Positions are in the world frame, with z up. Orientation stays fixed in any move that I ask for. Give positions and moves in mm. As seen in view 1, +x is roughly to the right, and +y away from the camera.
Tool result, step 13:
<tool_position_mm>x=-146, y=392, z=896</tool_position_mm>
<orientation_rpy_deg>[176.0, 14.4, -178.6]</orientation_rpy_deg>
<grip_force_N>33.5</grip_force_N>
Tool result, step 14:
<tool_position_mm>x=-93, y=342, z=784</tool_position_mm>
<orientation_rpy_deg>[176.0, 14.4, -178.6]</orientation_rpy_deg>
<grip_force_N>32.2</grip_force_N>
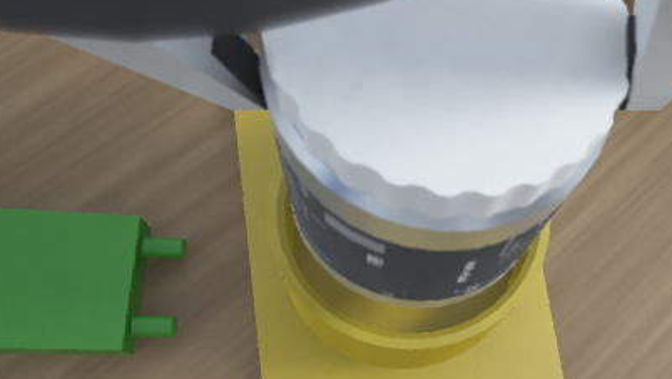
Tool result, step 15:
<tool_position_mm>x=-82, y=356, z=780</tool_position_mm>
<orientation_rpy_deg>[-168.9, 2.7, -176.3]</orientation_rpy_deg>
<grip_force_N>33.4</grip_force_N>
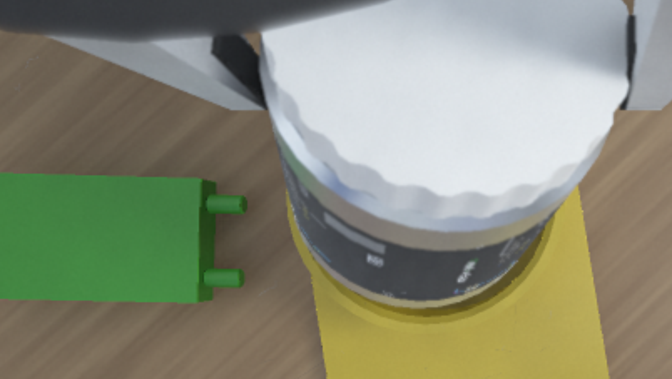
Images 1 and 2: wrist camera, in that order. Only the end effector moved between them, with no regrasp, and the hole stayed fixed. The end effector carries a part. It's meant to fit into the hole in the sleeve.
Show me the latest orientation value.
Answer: [-168.9, 2.7, -176.3]

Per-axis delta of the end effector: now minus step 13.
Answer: x=64, y=-36, z=-116

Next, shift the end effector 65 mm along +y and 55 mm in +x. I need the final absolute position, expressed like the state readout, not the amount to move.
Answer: x=-27, y=421, z=780
